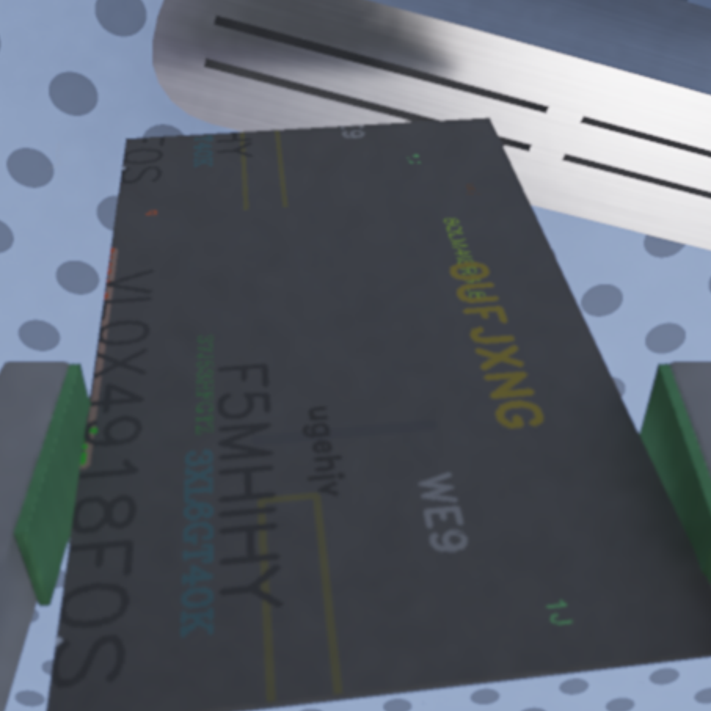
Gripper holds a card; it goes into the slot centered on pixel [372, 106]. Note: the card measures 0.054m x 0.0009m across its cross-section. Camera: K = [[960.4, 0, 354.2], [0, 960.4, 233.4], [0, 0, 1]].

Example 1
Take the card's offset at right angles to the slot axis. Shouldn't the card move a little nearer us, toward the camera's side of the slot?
No
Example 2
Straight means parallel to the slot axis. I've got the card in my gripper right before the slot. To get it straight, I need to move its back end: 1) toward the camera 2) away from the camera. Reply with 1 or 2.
1
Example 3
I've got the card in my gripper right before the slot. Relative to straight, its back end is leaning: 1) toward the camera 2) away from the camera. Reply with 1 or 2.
2
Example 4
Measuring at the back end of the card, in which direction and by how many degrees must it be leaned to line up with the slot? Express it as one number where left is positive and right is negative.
+6.0°
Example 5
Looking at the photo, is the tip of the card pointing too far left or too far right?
It's pointing too far left.
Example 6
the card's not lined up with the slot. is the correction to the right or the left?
to the right
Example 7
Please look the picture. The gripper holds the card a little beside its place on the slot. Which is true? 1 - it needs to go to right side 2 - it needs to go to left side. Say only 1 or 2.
1
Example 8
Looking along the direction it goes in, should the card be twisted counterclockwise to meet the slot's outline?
No.
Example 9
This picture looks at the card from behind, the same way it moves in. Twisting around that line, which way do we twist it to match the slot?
Clockwise.
